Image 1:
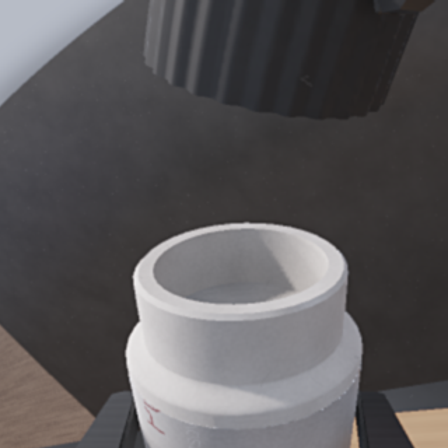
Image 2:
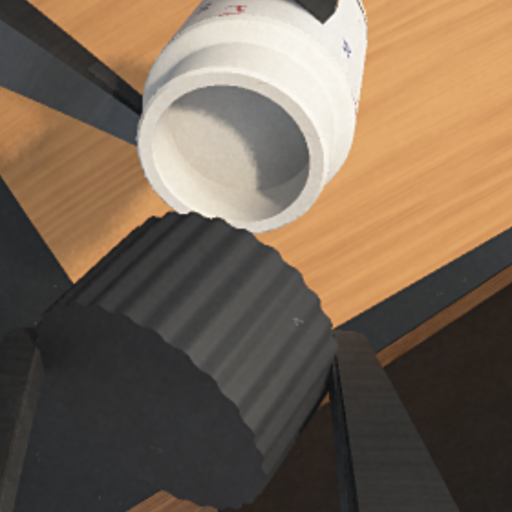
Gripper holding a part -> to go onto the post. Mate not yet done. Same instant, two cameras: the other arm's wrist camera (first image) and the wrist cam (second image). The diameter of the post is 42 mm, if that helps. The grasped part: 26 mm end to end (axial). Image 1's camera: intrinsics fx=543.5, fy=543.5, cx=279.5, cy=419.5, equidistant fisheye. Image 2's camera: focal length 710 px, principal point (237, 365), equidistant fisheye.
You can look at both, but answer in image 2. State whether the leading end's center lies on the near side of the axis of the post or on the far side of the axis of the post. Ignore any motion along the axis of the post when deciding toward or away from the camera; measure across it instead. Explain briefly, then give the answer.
Image 2: leading end at (223, 319), post at (229, 157)
Image 1: leading end at (267, 65), post at (240, 261)
Let g be the gap along the axis, d the offset away from image 2's camera, and s the offset to the right in image 2
s ≈ 9.8 mm
In image 2 it looks 27.5 mm out along the axis: 0.54 g + 0.84 d - 0.05 s = 27.5
In image 1 it looks 38.6 mm out along the axis: 0.9 g + 0.12 d + 0.41 s = 38.6
Solving: g = 37.2 mm, d = 9.4 mm
=> far side

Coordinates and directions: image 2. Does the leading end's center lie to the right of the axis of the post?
yes

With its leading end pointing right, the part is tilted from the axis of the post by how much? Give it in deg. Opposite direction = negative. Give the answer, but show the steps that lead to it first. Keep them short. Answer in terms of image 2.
Leading end at (223, 319)
20 mm back along its center line: (161, 392)
If it were straight, that would be at (198, 402)
The difference has a component of 37.4 px left
At about 6.01 px/mm, that's 37.4 / 6.01 = 6.2 mm
Its rear end leans asin(6.2 / 20) = 18° that way, so its leading end points right
=> 18

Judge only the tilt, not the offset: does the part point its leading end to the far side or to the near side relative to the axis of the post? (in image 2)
near side
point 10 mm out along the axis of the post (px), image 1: (238, 213)
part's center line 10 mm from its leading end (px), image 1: (278, 18)
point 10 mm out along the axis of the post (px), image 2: (219, 182)
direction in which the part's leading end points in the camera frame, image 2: [0.51, -0.65, 0.56]
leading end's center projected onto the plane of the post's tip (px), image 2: (259, 206)
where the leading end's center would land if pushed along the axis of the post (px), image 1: (268, 236)
